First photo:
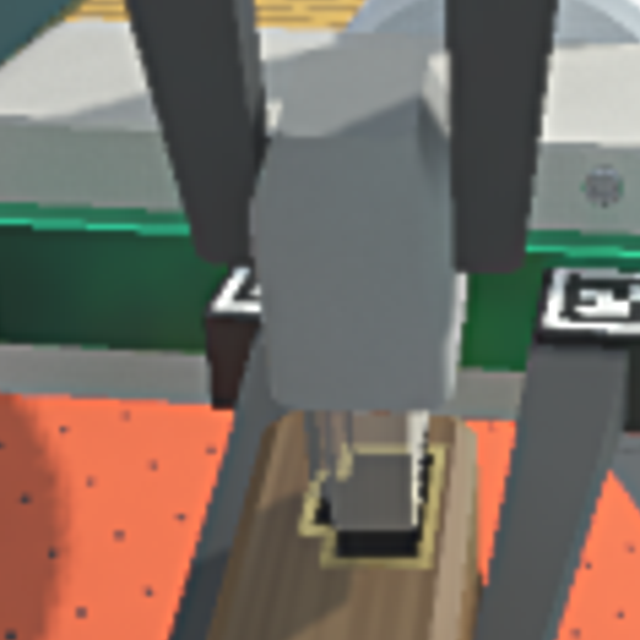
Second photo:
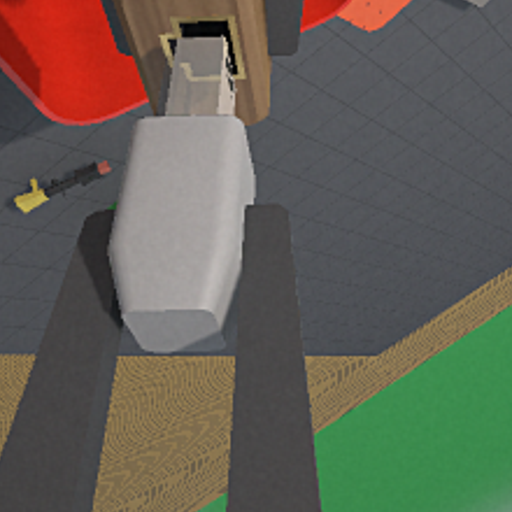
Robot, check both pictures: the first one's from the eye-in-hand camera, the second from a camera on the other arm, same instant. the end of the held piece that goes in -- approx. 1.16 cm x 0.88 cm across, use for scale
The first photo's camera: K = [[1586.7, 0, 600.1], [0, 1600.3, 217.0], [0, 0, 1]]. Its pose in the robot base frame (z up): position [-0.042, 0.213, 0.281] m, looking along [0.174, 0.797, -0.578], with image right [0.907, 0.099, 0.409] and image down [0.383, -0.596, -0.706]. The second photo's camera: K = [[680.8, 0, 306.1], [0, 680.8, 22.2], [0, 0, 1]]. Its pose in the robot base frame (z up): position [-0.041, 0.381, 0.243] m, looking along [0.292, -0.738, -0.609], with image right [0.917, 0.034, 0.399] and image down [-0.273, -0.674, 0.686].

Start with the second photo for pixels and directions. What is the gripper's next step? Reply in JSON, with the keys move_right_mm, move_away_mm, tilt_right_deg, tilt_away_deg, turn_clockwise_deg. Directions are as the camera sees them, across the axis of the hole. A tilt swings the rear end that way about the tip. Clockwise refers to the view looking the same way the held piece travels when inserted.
{"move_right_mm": 0.0, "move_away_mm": 0.0, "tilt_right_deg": 0, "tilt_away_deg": 0, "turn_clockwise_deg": 0}
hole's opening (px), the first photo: x=385, y=504
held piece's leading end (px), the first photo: x=383, y=481
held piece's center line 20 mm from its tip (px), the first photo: x=369, y=290
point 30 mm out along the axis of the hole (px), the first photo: x=363, y=211
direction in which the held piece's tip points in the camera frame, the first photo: [-0.03, 0.82, 0.58]
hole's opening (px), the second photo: x=209, y=49
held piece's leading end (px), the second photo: x=208, y=63
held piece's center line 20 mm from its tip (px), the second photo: x=193, y=186
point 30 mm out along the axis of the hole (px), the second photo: x=186, y=241
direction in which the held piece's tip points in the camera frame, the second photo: [-0.01, -0.72, 0.69]
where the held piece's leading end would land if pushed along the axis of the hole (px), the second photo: x=209, y=49
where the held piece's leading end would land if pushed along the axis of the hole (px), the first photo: x=385, y=504
